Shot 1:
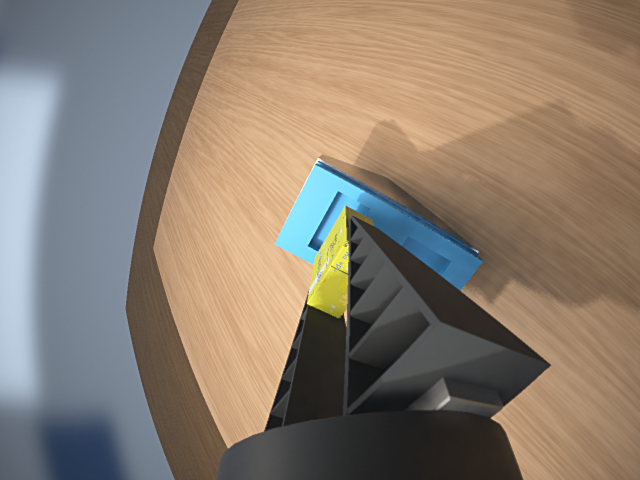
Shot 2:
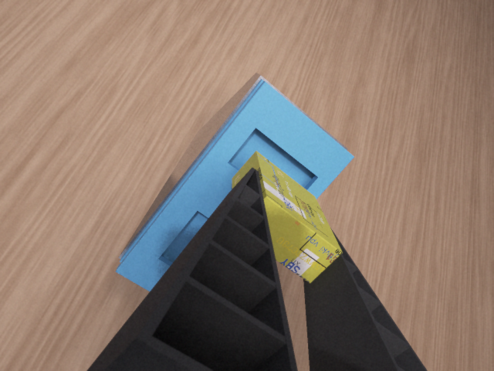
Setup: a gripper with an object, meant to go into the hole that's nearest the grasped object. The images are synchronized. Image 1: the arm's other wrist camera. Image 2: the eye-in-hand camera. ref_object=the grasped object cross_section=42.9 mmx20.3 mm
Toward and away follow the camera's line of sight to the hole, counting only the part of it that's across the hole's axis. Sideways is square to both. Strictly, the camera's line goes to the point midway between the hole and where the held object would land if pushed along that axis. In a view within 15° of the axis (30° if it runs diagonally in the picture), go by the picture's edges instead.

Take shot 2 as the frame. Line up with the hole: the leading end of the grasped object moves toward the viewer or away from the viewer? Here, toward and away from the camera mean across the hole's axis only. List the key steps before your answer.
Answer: Shot 2: leading end at (274, 187), hole at (273, 170)
Shot 1: leading end at (342, 238), hole at (337, 227)
Let g be the gap along the axis, d the offset away from shot 2's camera, and s the offset to the right in shot 2
s ≈ -4.1 mm
In shot 2 it looks 8.4 mm out along the axis: 0.34 g + 0.94 d + 0.02 s = 8.4
In shot 1 it looks 6.2 mm out along the axis: 0.36 g - 0.71 d - 0.61 s = 6.2
Solving: g = 16.4 mm, d = 3.1 mm
Answer: toward

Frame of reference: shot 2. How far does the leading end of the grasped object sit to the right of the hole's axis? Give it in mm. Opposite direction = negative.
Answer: -4.1

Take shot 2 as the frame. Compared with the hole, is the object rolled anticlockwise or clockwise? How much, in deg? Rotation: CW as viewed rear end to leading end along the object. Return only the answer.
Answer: clockwise, 1°

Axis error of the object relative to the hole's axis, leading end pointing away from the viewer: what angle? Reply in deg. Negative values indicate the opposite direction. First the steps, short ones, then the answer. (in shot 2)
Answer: If it were straight, the object would be seen about 22° from end-on
It's seen about 25° from end-on
Its rear end leans 25 - 22 = 3° away from the viewer, so its leading end points toward the viewer
Answer: -3

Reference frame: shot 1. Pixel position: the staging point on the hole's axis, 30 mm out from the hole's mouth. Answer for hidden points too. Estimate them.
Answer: (333, 244)

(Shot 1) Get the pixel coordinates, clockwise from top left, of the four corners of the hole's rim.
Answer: (338, 190), (370, 208), (337, 262), (307, 246)

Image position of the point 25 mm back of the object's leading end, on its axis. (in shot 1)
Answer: (343, 255)

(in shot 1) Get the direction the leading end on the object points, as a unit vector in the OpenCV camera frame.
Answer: [0.07, -0.39, 0.92]

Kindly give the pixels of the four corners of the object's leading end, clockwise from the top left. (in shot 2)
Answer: (256, 151), (313, 196), (290, 220), (232, 178)

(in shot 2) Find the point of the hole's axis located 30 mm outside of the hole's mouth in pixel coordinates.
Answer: (282, 188)

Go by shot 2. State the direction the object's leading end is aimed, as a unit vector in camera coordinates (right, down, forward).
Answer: [-0.05, -0.41, 0.91]

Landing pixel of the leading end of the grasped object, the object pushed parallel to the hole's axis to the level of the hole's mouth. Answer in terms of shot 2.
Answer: (269, 177)

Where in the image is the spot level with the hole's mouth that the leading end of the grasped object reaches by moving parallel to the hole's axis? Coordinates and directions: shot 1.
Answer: (344, 230)
